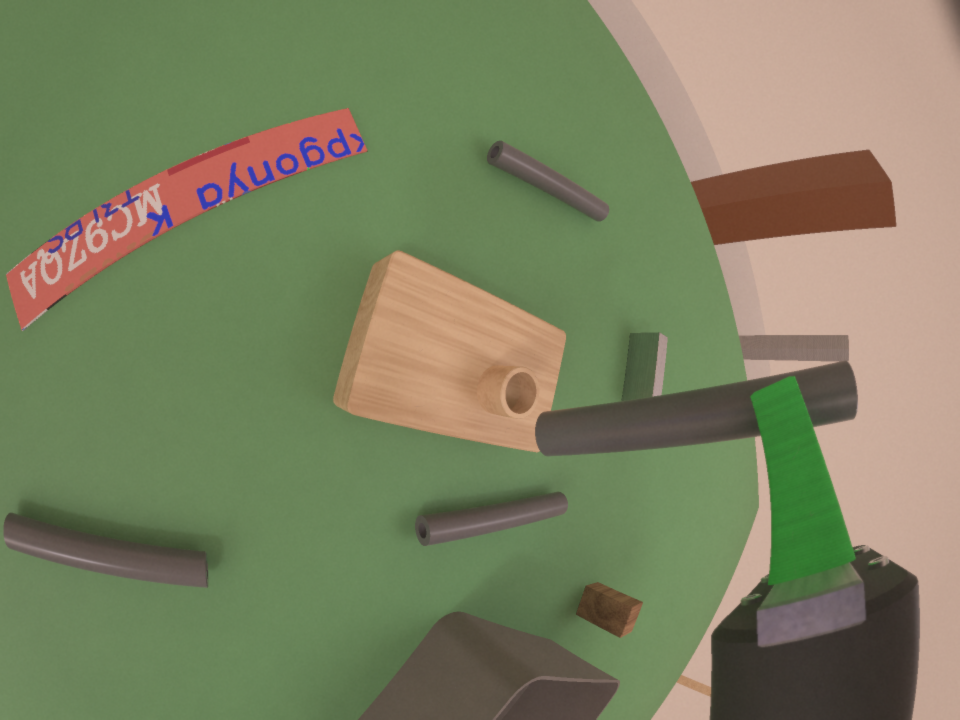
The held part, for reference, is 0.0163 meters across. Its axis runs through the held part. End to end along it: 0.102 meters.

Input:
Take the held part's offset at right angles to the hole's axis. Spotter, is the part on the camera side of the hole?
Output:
Yes
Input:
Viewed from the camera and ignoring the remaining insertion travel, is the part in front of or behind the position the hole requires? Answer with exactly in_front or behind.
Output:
in_front
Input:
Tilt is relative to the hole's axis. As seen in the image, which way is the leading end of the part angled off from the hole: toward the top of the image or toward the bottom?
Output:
bottom
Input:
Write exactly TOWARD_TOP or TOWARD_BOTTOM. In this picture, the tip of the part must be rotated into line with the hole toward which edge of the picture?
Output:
TOWARD_TOP
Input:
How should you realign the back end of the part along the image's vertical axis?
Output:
Tilt it down
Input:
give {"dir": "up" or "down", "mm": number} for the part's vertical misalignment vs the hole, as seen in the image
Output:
{"dir": "down", "mm": 14.2}
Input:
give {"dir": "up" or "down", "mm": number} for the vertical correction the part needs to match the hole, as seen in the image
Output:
{"dir": "up", "mm": 14.2}
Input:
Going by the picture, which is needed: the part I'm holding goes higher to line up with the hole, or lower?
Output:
higher
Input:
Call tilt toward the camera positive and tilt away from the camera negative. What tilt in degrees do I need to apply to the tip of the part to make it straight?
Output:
-10°
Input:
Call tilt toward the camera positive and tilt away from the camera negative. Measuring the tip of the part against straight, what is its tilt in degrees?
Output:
+10°
